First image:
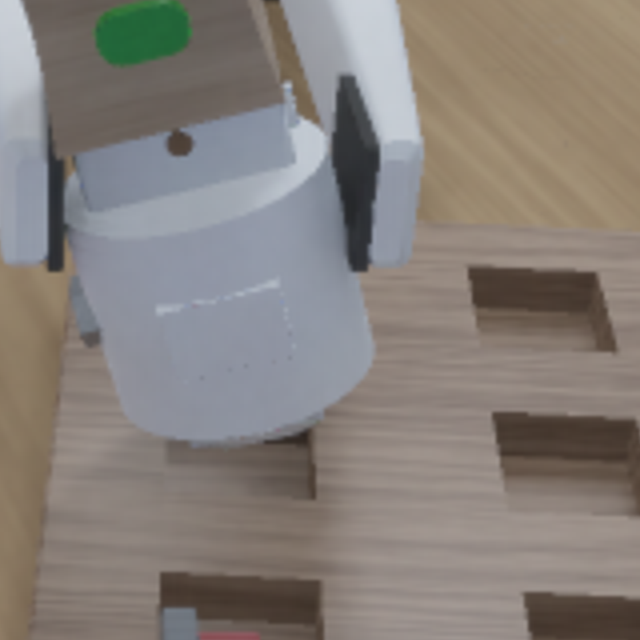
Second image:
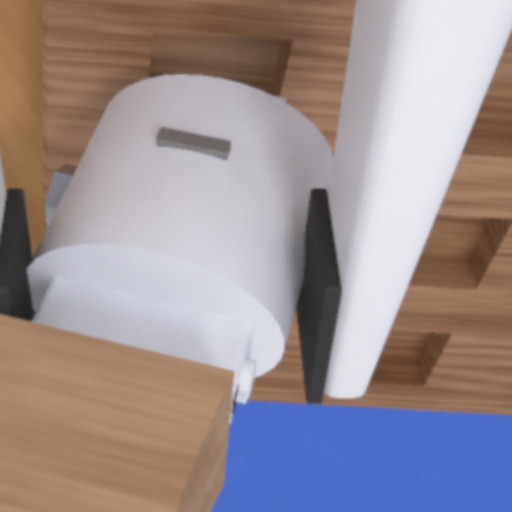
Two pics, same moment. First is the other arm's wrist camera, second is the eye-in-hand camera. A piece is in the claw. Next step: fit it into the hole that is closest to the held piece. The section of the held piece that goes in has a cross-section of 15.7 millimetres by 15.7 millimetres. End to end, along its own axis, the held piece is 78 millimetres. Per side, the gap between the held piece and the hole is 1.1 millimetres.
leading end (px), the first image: [259, 419]
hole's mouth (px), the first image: [240, 445]
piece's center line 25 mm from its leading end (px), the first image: [212, 251]
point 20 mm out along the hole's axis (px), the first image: [251, 313]
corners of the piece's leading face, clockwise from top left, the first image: [222, 405], [289, 390], [296, 433], [228, 449]
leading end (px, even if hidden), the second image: [230, 112]
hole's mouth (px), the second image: [214, 88]
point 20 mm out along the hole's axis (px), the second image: [217, 199]
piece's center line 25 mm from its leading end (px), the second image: [177, 248]
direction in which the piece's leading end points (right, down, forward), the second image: [0.28, -0.75, 0.59]
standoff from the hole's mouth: 4.3 mm
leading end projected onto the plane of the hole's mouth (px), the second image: [229, 89]
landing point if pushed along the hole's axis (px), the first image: [256, 446]
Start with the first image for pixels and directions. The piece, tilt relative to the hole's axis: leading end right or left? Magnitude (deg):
16° right
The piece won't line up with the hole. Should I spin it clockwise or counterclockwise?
Spin it 5° clockwise.
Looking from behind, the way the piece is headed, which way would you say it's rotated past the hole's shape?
Counterclockwise.
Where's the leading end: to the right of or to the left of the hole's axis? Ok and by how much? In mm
2.0 mm right
